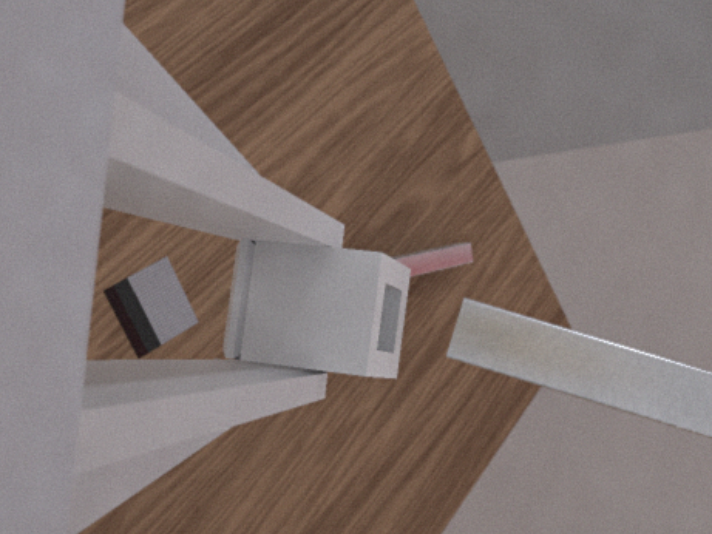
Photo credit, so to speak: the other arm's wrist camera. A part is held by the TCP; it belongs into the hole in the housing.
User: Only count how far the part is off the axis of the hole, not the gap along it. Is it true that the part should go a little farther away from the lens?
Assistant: No
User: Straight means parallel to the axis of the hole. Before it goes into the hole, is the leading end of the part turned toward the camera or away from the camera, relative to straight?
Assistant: toward
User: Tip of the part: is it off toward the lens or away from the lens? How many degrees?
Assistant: Toward the lens, 7°
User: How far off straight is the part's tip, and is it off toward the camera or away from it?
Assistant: 7°, toward the camera
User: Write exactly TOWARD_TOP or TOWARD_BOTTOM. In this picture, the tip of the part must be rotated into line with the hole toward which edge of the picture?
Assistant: TOWARD_BOTTOM
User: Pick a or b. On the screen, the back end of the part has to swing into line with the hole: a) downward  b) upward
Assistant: b
